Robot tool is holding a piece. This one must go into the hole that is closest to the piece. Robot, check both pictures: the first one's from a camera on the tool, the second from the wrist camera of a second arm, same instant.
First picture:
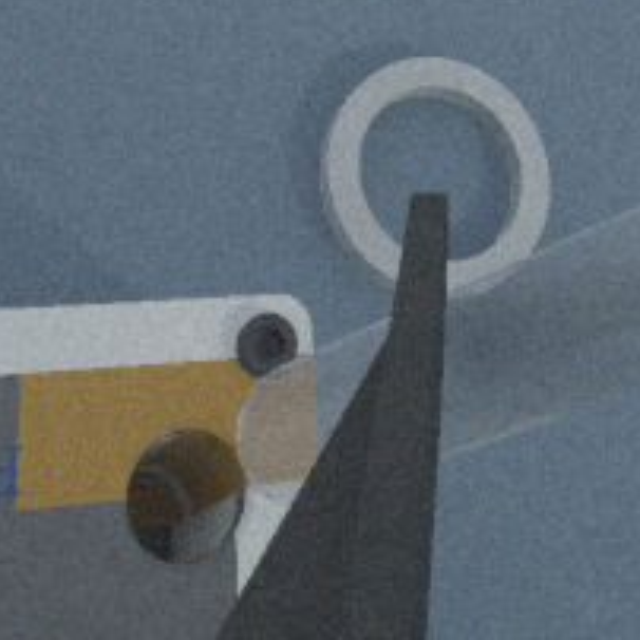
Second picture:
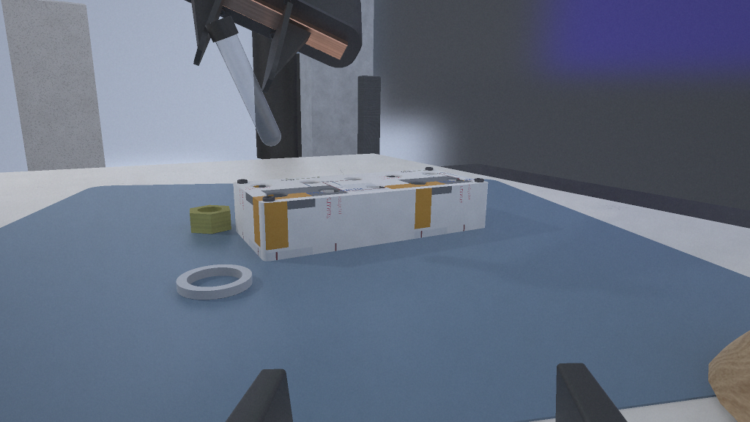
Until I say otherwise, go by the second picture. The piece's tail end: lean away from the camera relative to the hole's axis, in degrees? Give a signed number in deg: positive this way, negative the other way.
-11
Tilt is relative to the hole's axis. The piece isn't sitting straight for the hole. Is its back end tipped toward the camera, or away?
Toward
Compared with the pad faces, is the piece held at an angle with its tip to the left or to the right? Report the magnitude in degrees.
right, 44°
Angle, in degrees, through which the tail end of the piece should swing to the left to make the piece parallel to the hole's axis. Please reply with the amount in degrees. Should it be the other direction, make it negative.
-22
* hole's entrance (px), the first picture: [188, 493]
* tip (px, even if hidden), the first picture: [262, 449]
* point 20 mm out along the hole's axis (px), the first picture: [236, 464]
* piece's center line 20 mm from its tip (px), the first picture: [414, 387]
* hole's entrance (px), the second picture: [276, 194]
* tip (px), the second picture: [274, 144]
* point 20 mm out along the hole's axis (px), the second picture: [275, 160]
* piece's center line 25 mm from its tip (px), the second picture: [256, 103]
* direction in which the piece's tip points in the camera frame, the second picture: [0.30, 0.84, 0.46]
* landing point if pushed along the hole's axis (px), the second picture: [276, 194]
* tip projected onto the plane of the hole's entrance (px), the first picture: [189, 494]
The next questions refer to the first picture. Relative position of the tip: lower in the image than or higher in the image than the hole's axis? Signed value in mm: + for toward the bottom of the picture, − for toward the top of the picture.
0
